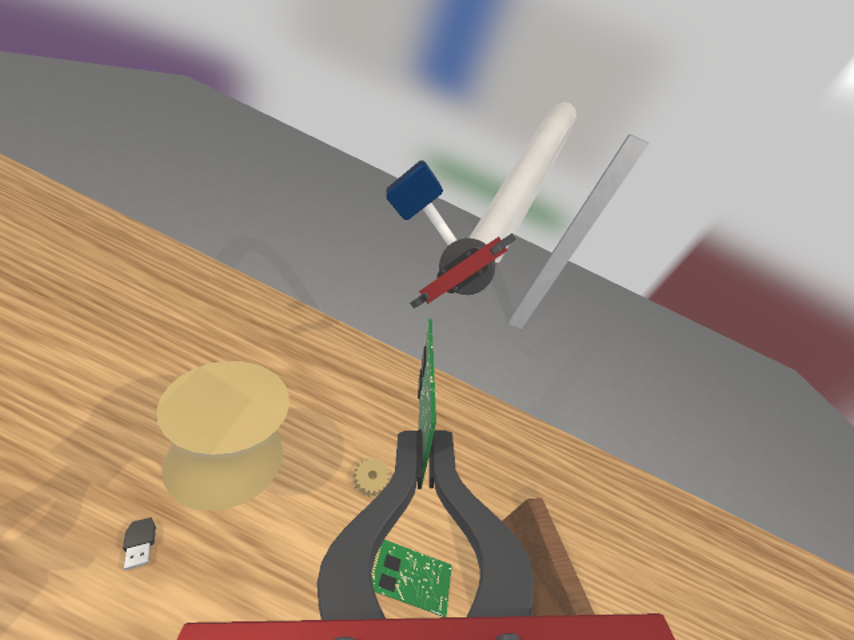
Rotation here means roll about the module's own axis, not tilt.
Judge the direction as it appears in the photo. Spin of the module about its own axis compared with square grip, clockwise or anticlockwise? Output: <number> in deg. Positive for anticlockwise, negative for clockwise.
-8.1

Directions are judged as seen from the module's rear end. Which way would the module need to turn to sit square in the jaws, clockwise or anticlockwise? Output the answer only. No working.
anticlockwise
